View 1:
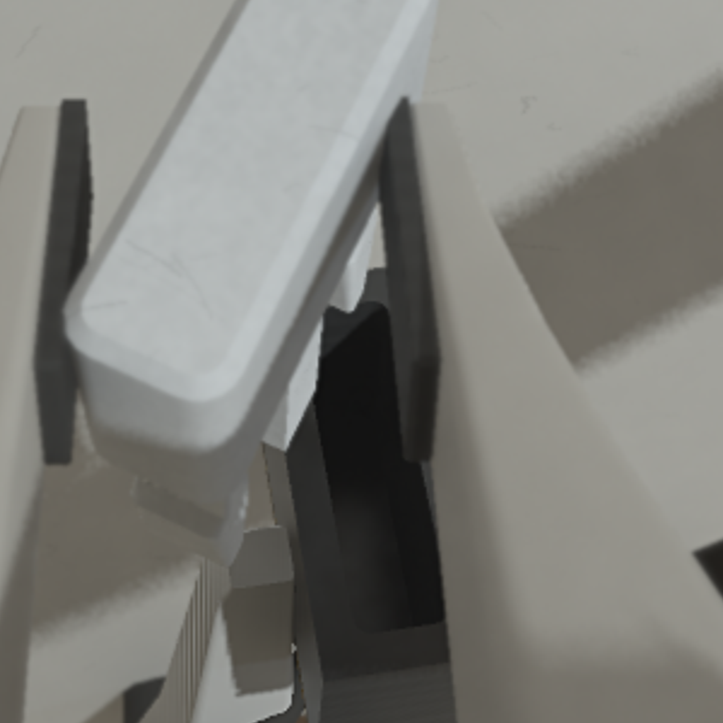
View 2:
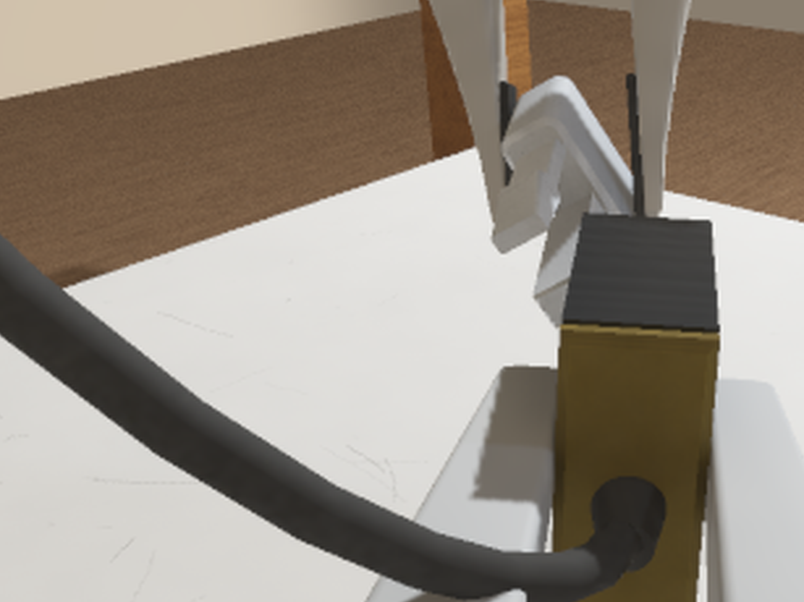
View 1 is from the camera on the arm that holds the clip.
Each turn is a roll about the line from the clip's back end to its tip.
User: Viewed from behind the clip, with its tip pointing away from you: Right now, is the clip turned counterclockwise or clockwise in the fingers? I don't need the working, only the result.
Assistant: clockwise
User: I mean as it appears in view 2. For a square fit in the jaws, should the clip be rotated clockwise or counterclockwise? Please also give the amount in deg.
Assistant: 26° clockwise
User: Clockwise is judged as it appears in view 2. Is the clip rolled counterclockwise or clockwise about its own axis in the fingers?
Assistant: counterclockwise
